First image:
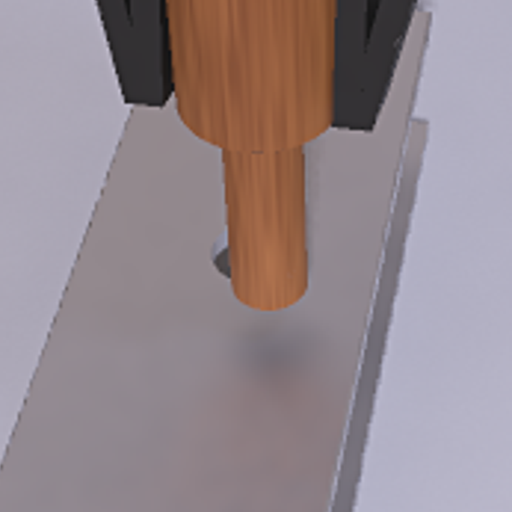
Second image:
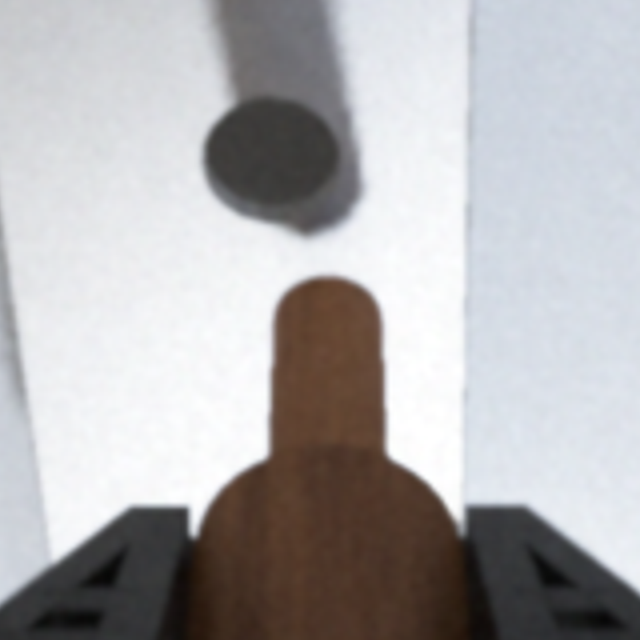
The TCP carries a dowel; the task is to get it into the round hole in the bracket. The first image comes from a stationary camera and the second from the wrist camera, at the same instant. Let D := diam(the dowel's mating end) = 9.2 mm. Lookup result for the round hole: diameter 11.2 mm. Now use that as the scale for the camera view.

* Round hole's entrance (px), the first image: (255, 251)
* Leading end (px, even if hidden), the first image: (269, 285)
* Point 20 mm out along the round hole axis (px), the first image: (248, 133)
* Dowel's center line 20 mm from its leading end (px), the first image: (263, 162)
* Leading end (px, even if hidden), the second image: (328, 320)
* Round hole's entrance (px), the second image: (271, 161)
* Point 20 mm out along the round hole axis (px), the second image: (264, 293)
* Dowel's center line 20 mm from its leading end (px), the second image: (328, 467)
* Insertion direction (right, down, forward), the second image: [0.00, -0.63, 0.78]
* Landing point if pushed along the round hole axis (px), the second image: (328, 281)
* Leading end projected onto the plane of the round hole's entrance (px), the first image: (271, 319)
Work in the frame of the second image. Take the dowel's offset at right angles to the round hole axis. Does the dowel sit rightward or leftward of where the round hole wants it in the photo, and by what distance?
Rightward, 4.8 mm
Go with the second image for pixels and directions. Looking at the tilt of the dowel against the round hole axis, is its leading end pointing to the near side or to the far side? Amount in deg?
0°
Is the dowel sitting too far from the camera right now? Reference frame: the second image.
Yes
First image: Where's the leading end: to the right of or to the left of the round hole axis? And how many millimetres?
Right, 1.6 mm
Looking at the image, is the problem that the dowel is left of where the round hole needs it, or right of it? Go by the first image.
It's right of it.
